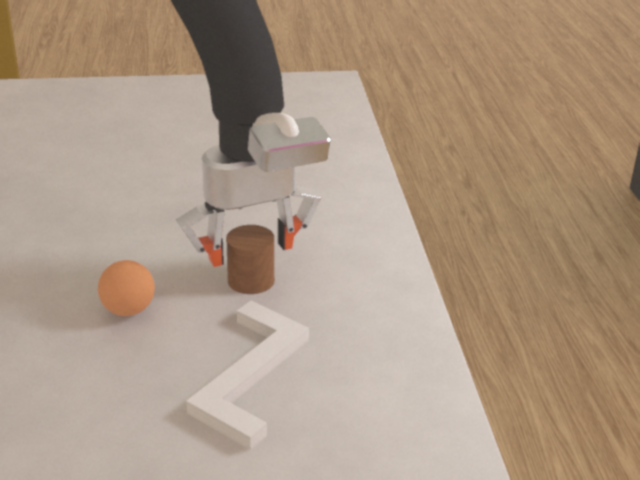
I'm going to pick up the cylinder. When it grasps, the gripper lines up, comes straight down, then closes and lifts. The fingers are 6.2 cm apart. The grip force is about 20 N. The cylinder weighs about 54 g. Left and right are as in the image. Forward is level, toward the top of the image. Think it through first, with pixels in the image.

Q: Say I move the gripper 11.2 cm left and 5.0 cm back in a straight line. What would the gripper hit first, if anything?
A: Path of the gripper's tip: (251, 253) to (127, 280)
Height above the table: 3.3 cm to 3.3 cm
After 0.7 cm, a finger hits the cylinder at (273, 233).
Answer: The cylinder
